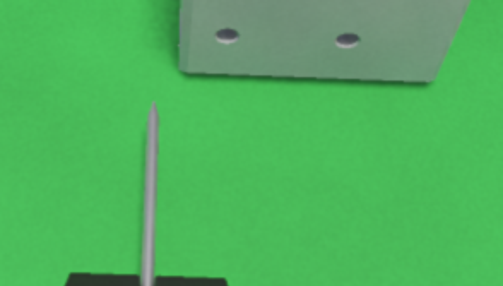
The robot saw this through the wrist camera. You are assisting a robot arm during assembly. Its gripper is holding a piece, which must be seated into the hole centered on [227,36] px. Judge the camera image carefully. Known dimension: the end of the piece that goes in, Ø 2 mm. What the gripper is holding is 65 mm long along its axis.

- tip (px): [153, 101]
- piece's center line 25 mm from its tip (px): [148, 254]
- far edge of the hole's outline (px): [226, 42]
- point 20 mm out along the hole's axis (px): [228, 152]
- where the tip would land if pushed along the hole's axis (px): [155, 58]

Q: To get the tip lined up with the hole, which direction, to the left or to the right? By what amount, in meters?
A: right, 0.0110 m

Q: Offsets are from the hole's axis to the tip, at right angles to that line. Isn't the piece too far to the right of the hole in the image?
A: No

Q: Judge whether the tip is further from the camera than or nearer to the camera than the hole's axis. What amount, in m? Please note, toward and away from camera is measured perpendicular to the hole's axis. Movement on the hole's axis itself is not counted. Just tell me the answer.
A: further, 0.0064 m

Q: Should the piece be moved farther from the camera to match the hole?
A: No
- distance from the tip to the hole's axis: 0.0128 m
